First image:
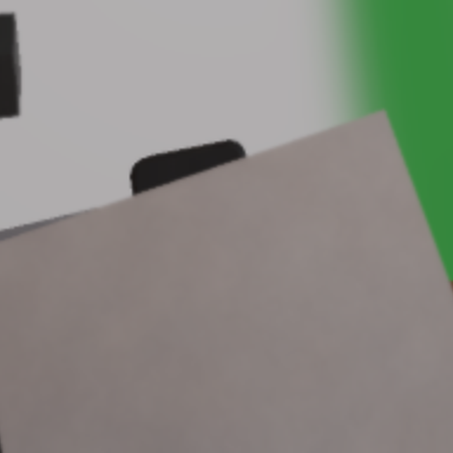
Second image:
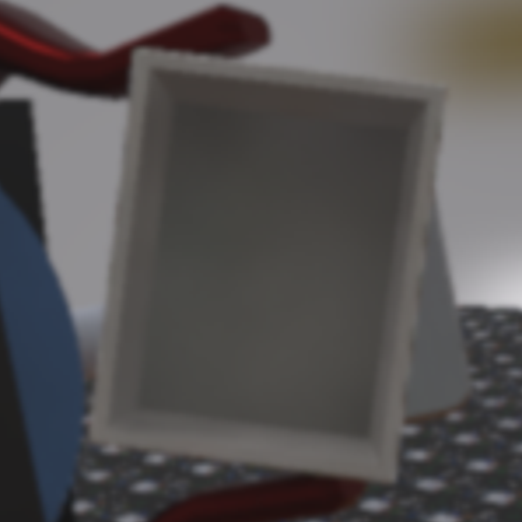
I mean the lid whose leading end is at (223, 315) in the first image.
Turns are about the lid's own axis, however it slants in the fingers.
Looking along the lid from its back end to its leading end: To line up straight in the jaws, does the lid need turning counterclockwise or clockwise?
Clockwise
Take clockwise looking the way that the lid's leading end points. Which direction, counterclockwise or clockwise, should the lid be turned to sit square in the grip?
Clockwise
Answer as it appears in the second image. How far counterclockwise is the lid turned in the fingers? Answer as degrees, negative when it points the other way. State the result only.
-19
